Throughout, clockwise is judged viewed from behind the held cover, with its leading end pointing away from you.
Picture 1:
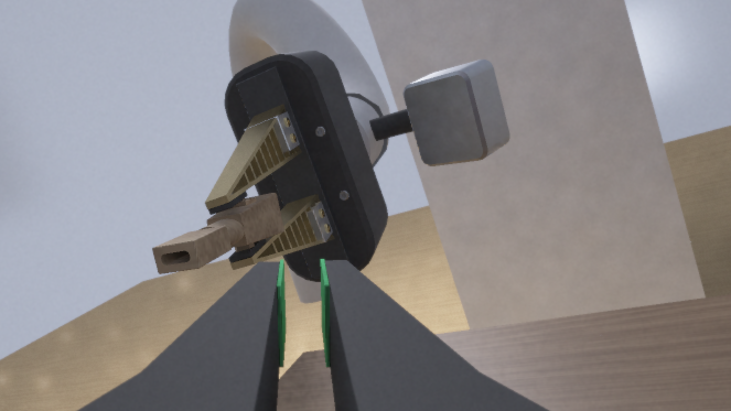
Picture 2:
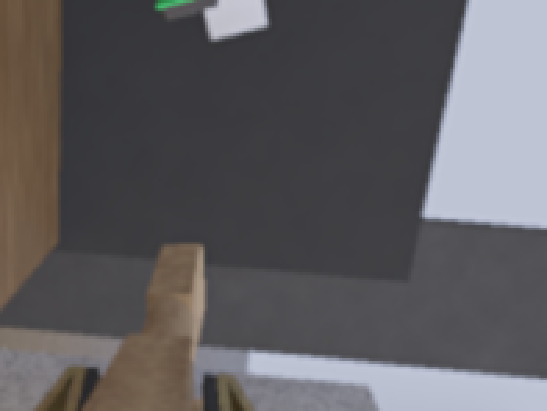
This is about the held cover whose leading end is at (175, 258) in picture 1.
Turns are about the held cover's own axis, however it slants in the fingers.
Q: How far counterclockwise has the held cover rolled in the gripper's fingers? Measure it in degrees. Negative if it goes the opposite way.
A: 7.2
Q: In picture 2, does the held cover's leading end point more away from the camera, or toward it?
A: Away
